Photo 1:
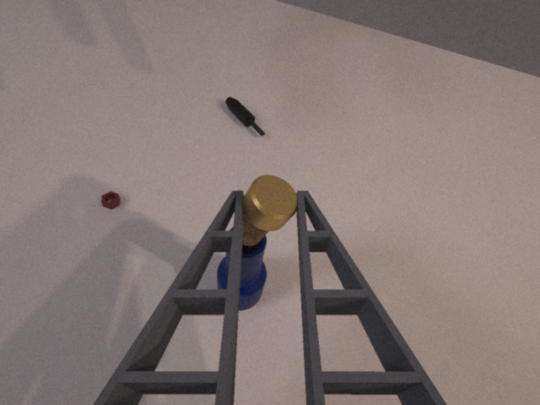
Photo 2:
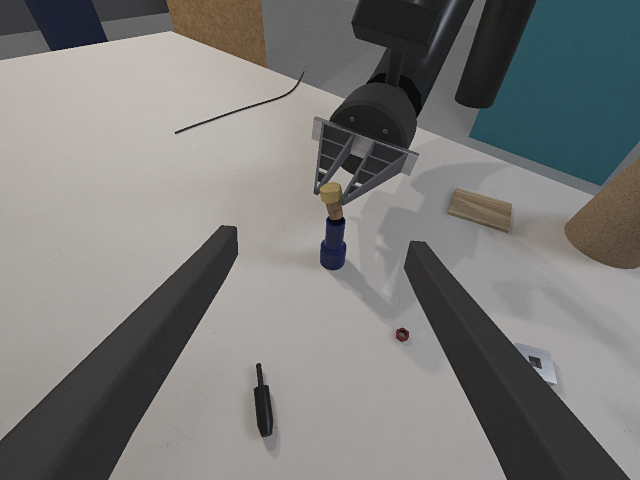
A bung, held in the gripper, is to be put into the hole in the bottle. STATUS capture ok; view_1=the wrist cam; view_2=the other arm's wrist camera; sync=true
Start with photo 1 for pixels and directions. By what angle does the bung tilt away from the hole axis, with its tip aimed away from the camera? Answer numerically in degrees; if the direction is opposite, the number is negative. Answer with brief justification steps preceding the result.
Tip at (247, 232)
20 mm back along its center line: (266, 207)
If it were straight, that would be at (251, 203)
The difference has a component of 0.2 px toward the camera
At about 2.22 px/mm, that's 0.2 / 2.22 = 0.1 mm
Its top leans asin(0.1 / 20) = 0° that way
So: 0
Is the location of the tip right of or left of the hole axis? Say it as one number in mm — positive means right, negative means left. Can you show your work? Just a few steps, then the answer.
Tip at (247, 232), hole at (246, 239)
Gap along the axis ≈ 5.4 mm
Pushed straight in, it lands at (246, 238)
Its miss has a component of 0.1 px left
Scale that way ≈ 2.35 px/mm
Offset = 0.1 / 2.35 = 0.0 mm
So: 0.0
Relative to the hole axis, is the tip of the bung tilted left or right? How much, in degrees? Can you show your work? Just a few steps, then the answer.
Tip at (247, 232)
20 mm back along its center line: (266, 207)
If it were straight, that would be at (251, 203)
The difference has a component of 15.5 px right
At about 2.74 px/mm, that's 15.5 / 2.74 = 5.7 mm
Its top leans asin(5.7 / 20) = 17° that way, so its tip points left
So: left, 17°
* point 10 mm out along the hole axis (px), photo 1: (248, 226)
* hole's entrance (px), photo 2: (335, 220)
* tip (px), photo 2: (336, 215)
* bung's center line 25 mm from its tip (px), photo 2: (330, 191)
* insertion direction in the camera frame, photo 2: [-0.03, 0.69, 0.72]
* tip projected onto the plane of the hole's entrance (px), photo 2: (335, 220)
